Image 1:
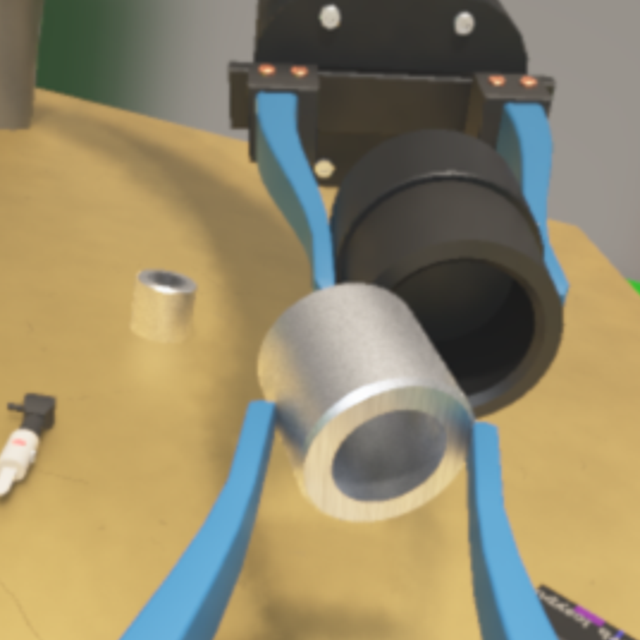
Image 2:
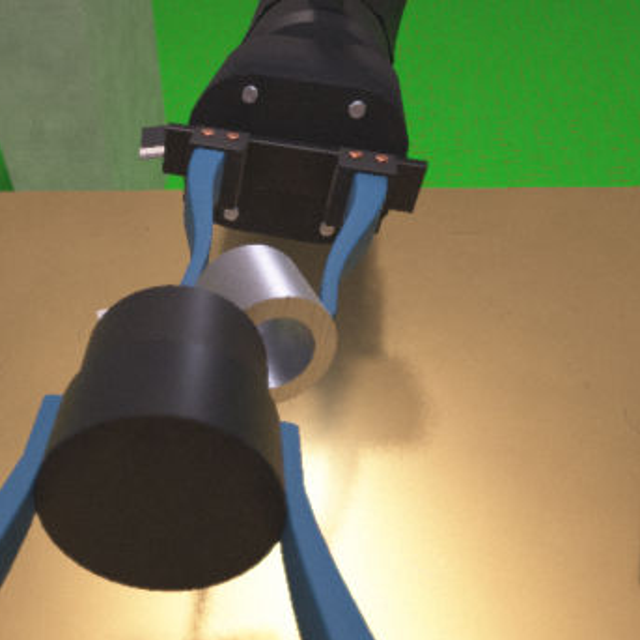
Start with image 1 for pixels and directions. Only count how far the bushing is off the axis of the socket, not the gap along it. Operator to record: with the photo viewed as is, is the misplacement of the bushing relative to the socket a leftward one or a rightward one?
Leftward

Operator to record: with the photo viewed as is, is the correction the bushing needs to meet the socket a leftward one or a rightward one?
Rightward

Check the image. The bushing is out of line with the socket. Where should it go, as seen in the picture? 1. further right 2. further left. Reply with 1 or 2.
1

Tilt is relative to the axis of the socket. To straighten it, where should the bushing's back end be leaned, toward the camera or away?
It should be leaned toward the camera.

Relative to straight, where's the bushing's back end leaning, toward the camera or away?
It's leaning away from the camera.

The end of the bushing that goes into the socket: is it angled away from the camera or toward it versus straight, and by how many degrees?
Toward the camera, 4.4°

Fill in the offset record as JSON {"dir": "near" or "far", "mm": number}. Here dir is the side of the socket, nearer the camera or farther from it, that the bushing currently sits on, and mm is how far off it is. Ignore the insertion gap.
{"dir": "near", "mm": 5.9}

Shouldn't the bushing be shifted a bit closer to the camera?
No

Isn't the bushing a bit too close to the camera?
Yes

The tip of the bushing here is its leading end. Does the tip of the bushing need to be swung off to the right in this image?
Yes.

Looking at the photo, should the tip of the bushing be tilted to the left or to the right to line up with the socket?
To the right.

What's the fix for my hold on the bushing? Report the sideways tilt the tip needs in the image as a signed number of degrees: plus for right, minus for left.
13.5°
